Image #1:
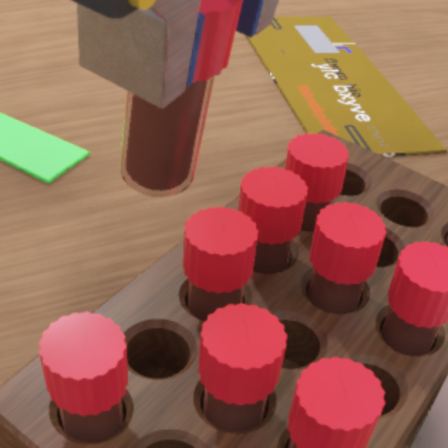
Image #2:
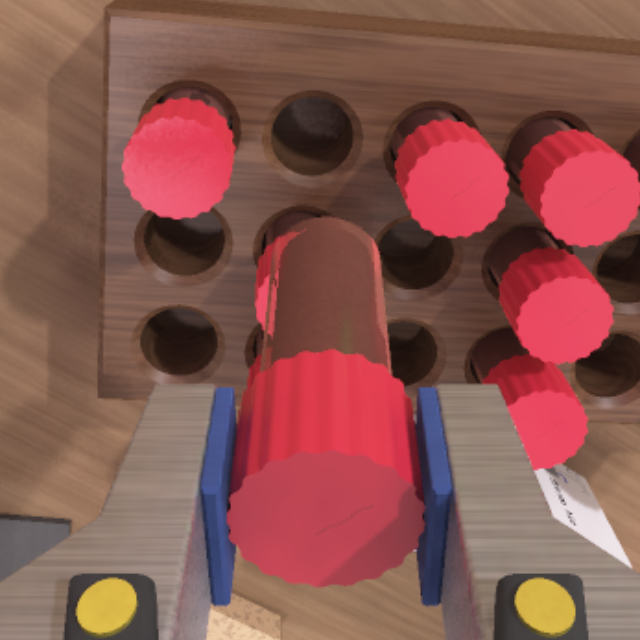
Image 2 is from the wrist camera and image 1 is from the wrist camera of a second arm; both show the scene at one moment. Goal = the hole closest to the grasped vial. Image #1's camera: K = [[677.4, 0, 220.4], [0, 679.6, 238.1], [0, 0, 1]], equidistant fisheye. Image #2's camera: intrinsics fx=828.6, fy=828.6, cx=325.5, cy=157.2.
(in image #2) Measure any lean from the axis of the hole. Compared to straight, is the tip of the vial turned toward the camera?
Yes

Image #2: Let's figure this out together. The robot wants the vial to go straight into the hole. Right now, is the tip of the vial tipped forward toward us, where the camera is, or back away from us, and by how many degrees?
Forward toward us, 9 degrees.

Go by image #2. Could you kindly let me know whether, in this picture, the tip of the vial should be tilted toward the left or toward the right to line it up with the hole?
The tip should be tilted toward the left.

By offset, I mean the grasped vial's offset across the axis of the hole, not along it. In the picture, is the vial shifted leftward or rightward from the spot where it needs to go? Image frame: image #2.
It's shifted leftward.

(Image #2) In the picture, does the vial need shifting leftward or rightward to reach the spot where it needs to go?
It needs shifting rightward.

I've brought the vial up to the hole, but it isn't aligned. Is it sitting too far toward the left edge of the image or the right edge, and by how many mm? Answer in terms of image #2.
The left edge, 1 mm
